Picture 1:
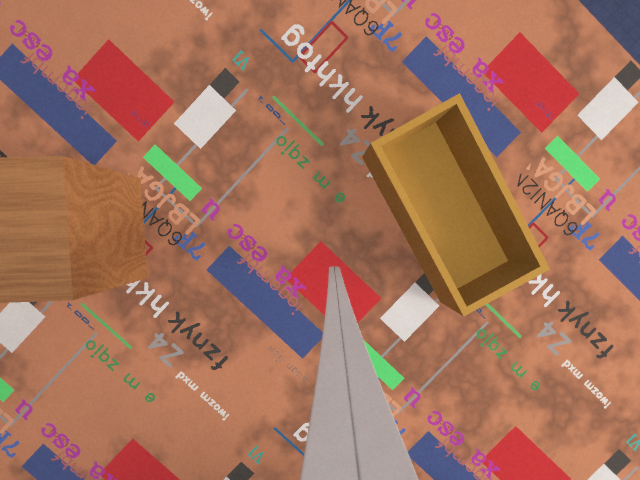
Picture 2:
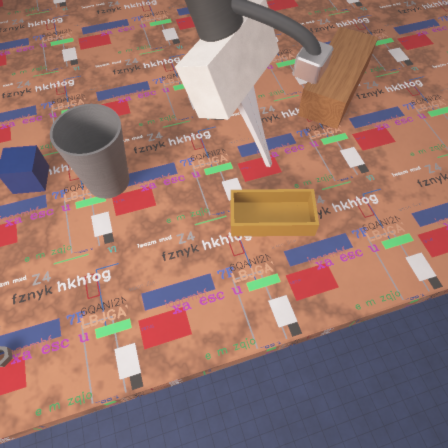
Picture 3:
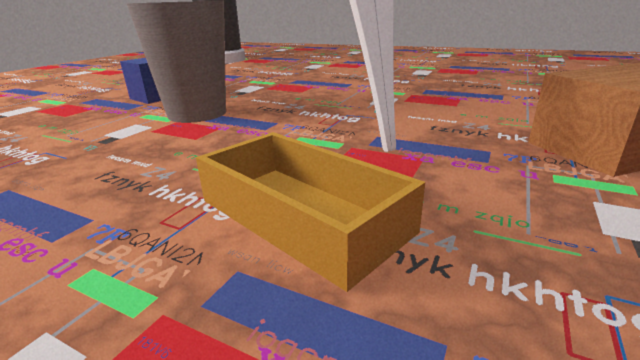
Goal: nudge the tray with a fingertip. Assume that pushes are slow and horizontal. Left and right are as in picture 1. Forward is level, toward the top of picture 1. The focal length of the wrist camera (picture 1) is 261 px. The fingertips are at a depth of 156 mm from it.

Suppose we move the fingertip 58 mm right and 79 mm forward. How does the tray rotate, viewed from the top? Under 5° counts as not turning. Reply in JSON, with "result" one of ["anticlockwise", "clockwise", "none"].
{"result": "clockwise"}
